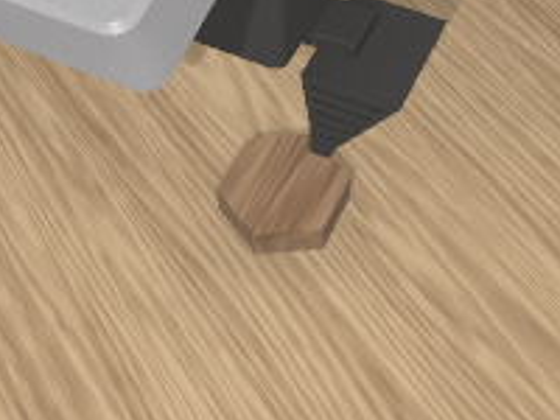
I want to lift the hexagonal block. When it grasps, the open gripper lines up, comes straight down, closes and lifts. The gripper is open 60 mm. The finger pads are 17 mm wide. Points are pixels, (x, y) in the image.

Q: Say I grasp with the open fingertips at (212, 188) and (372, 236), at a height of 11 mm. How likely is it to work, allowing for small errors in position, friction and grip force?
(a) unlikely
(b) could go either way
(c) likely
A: b
